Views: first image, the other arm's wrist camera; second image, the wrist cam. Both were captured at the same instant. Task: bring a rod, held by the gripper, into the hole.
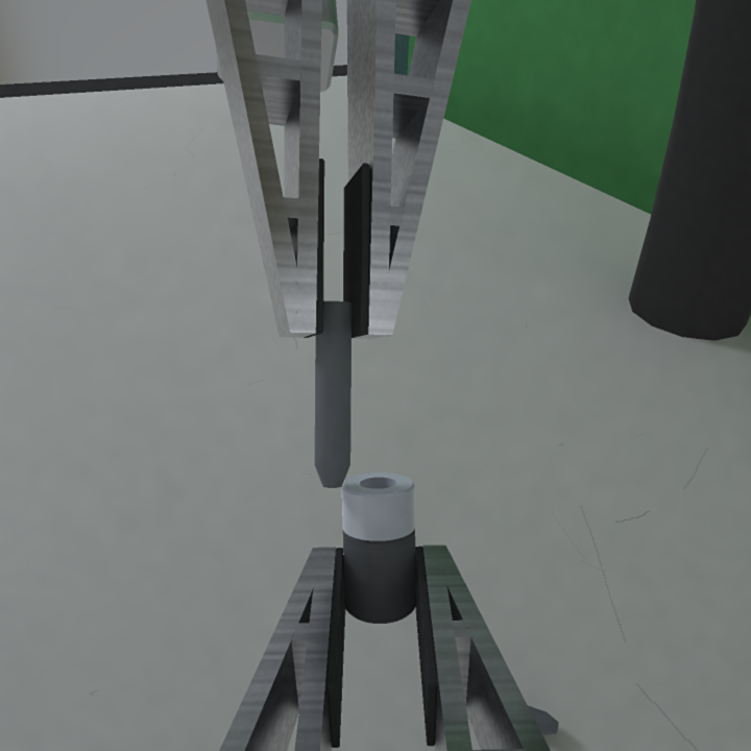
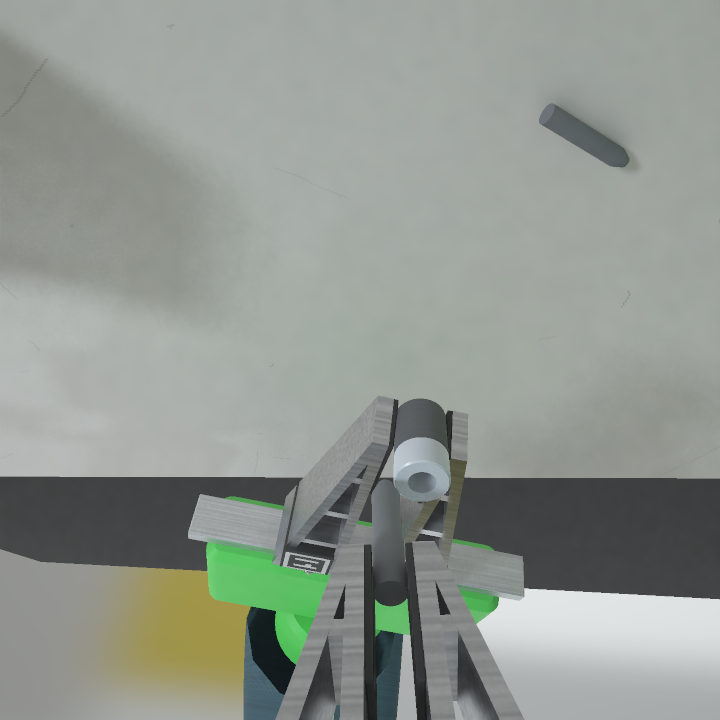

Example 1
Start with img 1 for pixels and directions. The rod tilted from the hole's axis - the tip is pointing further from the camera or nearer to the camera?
nearer

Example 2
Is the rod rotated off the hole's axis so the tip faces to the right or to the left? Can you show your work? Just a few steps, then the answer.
Tip at (332, 486)
30 mm back along its center line: (333, 316)
If it were straight, that would be at (327, 316)
The difference has a component of 5.7 px to the right
At about 5.79 px/mm, that's 5.7 / 5.79 = 1.0 mm
Its back end leans asin(1.0 / 30) = 2° that way, so its tip points to the left
Answer: left

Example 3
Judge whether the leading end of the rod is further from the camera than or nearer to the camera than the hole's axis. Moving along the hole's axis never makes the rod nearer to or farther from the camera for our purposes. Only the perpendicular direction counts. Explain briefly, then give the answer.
Img 1: tip at (332, 486), hole at (378, 482)
Img 2: tip at (385, 485), hole at (422, 482)
Let g be the gap along the axis, d the offset away from img 1's camera, and s the offset to the right in img 1
s ≈ -8.2 mm
In img 1 it looks -0.5 mm out along the axis: 0.95 g + 0.31 d + 0.01 s = -0.5
In img 2 it looks 0.6 mm out along the axis: 0.71 g - 0.69 d + 0.17 s = 0.6
Solving: g = 0.4 mm, d = -2.5 mm
Answer: nearer

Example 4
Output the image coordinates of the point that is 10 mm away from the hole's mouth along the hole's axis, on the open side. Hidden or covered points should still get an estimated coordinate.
(377, 428)

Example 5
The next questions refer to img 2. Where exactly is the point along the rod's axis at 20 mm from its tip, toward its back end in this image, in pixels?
(388, 546)

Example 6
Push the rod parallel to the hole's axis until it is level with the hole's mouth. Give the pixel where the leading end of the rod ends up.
(385, 484)

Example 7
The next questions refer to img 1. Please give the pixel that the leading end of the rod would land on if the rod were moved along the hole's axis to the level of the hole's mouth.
(332, 488)

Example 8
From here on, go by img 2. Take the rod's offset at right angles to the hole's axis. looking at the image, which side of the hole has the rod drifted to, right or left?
left

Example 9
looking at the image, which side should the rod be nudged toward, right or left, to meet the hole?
right

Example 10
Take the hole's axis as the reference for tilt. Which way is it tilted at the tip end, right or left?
left

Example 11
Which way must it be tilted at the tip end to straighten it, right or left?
right
